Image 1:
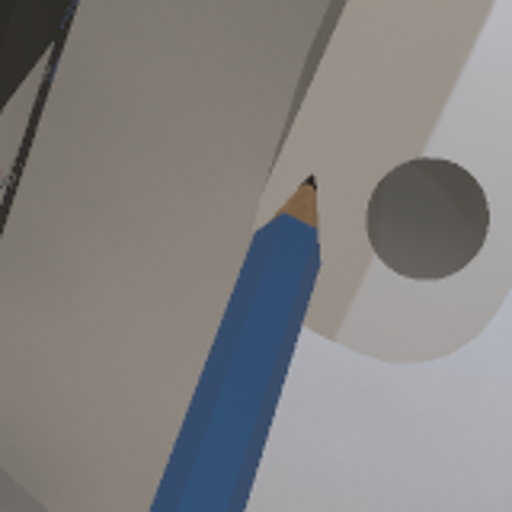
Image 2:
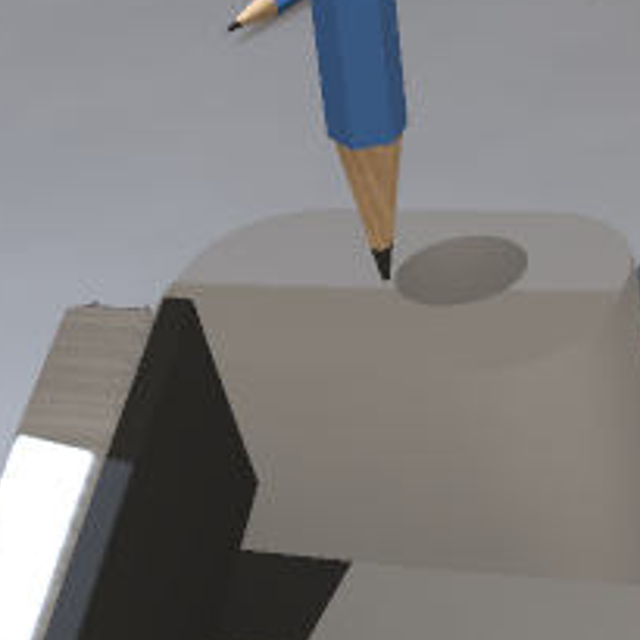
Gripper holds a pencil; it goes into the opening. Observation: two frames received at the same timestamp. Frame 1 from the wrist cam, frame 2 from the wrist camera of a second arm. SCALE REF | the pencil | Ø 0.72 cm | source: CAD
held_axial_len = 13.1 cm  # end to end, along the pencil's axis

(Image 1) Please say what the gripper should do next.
Tilt the pencil's tail end 3 degrees to the right and 5 degrees nearer to the camera, pivoting on its leading end. Shift the pencil 13 mm to the right and 5 mm further from the camera. Then guide it straight in.
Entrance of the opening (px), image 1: (427, 220)
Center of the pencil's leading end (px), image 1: (312, 178)
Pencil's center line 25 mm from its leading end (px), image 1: (271, 296)
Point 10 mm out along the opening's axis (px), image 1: (423, 256)
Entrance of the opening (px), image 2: (460, 269)
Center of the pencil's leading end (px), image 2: (385, 278)
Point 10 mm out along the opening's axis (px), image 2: (443, 181)
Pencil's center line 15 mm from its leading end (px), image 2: (368, 134)
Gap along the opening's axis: 7 mm
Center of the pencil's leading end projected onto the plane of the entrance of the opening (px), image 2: (401, 345)
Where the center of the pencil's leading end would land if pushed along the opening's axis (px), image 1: (318, 153)
